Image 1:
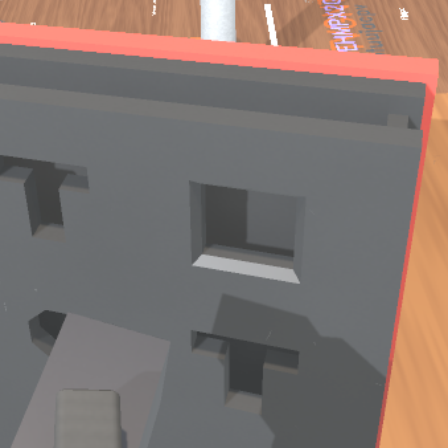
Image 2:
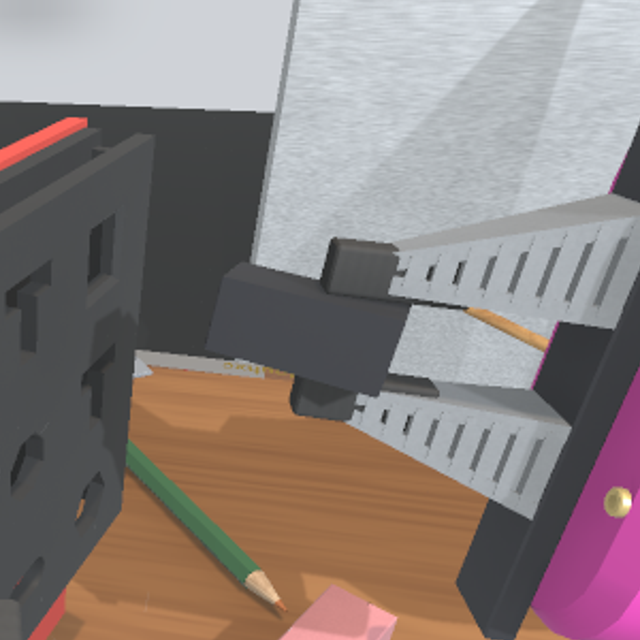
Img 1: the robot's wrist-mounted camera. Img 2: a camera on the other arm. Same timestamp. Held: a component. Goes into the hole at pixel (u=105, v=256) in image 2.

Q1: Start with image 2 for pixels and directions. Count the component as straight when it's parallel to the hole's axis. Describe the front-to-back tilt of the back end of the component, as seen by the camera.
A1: Leaning away from the camera

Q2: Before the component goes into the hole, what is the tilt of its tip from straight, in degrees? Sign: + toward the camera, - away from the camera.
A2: +3°

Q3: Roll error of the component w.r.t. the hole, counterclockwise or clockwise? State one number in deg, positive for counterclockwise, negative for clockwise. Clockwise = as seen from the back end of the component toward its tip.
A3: -9

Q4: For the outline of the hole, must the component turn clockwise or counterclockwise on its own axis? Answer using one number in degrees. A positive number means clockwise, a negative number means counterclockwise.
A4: -9

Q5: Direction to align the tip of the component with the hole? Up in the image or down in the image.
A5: up

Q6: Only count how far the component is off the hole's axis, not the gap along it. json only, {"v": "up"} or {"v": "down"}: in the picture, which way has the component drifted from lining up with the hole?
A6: {"v": "down"}

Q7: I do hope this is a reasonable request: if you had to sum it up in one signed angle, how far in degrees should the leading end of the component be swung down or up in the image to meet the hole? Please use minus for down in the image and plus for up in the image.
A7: -3°

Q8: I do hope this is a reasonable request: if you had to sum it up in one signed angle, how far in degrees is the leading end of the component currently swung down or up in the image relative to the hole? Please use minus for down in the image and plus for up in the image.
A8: +3°

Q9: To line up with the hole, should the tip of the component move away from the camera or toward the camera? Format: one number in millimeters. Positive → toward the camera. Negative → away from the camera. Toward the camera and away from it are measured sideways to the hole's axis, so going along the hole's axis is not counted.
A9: -12

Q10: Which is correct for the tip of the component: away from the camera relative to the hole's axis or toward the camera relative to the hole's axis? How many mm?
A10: toward, 12 mm
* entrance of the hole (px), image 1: (245, 232)
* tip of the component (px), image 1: (116, 356)
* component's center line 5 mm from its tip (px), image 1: (105, 385)
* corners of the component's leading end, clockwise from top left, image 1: (68, 310), (171, 339), (161, 400), (66, 371)
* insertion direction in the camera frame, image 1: [0.33, -0.55, 0.76]
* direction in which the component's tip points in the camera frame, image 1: [0.31, -0.61, 0.73]
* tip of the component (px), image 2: (222, 304)
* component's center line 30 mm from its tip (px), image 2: (383, 346)
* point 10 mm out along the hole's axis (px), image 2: (148, 264)
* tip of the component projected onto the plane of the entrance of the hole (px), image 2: (81, 275)
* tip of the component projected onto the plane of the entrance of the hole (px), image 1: (171, 220)

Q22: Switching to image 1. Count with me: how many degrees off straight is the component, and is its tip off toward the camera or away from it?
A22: 3 degrees, toward the camera.

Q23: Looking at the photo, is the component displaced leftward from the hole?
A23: Yes

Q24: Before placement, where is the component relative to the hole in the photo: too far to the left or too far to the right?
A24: It's too far to the left.
